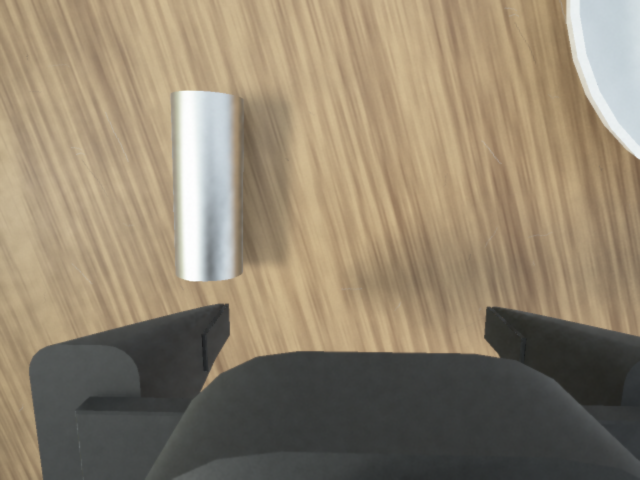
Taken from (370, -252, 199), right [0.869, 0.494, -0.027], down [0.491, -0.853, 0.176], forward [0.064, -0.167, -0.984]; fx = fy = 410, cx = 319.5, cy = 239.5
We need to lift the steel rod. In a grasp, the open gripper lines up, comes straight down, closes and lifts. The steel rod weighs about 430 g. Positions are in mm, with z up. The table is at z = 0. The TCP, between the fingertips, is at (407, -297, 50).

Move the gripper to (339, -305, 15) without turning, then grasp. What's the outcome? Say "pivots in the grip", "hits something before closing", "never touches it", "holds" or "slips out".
holds
